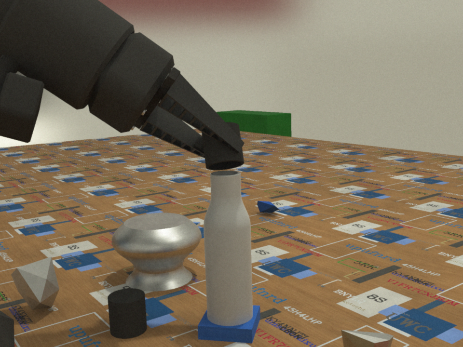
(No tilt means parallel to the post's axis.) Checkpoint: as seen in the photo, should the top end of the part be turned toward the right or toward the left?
right
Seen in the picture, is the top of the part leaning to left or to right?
left
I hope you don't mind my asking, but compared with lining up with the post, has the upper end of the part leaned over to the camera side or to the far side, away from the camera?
Far side
